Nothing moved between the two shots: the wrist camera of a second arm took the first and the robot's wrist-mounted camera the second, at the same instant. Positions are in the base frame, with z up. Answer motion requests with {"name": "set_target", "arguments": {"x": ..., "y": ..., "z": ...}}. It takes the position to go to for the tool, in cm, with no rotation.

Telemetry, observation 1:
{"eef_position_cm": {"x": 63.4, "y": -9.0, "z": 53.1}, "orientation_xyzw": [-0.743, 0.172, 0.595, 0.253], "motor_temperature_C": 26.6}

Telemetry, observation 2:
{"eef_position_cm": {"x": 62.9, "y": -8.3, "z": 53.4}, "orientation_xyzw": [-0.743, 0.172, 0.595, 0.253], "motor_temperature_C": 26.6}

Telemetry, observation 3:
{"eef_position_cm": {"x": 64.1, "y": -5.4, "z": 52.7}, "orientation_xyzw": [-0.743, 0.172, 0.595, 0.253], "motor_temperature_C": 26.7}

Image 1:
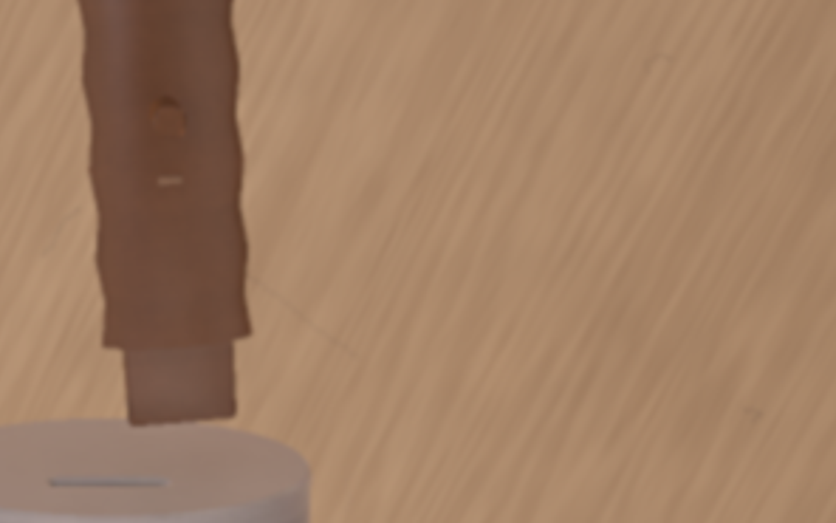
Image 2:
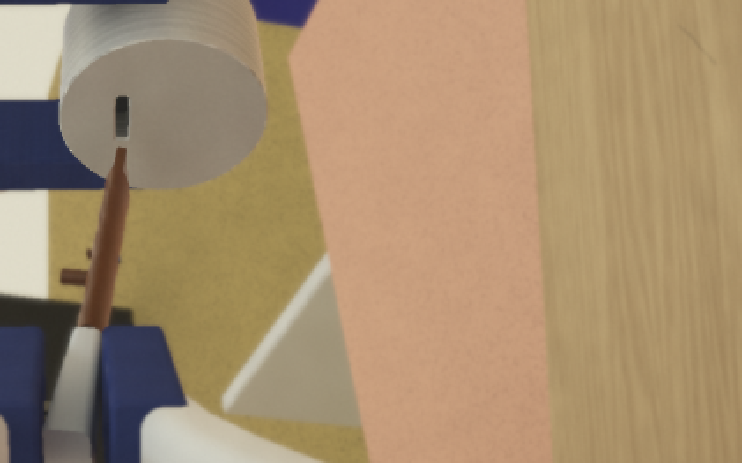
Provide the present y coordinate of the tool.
-5.4
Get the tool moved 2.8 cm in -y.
{"name": "set_target", "arguments": {"x": 64.1, "y": -8.2, "z": 52.7}}
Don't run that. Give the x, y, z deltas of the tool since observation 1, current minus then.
{"x": 0.7, "y": 3.6, "z": -0.4}
